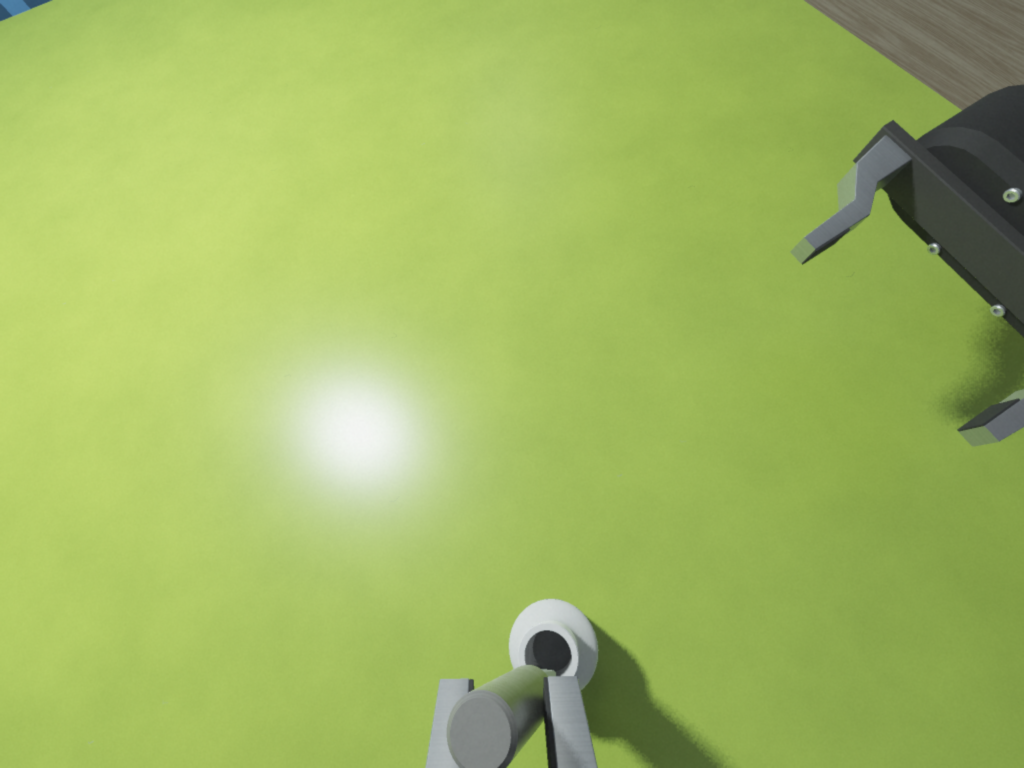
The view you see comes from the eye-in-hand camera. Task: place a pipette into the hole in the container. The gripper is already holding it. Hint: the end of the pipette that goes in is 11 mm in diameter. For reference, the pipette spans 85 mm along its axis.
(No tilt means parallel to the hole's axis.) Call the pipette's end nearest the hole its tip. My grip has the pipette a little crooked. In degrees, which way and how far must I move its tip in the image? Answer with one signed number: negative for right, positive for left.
6°
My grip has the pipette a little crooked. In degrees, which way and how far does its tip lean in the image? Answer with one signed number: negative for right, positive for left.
-6°
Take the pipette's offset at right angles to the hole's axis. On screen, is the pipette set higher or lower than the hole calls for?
lower
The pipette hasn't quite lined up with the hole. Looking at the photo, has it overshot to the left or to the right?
It has overshot to the right.
